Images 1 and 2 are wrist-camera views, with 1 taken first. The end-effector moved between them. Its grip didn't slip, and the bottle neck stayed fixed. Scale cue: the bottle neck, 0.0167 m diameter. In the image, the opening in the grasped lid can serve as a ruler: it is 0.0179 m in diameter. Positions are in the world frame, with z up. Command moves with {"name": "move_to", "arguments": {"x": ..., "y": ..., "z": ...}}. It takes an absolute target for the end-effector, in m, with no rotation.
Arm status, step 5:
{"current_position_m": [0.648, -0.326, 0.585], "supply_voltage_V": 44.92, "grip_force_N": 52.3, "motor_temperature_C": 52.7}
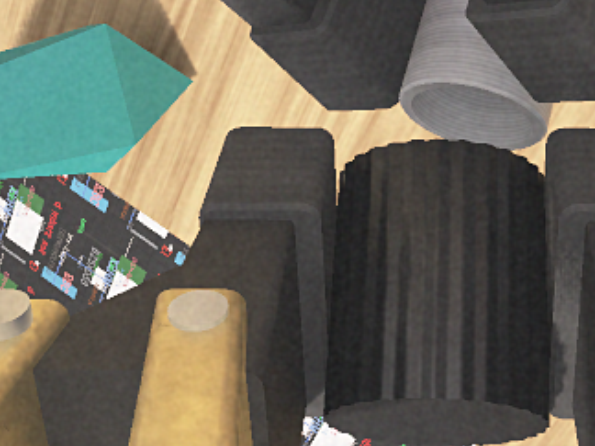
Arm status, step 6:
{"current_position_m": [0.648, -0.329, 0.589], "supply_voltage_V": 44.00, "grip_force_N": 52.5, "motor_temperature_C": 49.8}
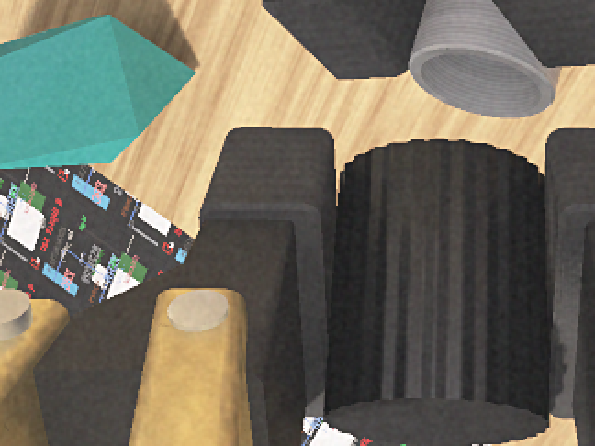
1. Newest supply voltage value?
44.00 V
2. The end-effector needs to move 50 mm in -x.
{"name": "move_to", "arguments": {"x": 0.598, "y": -0.329, "z": 0.589}}
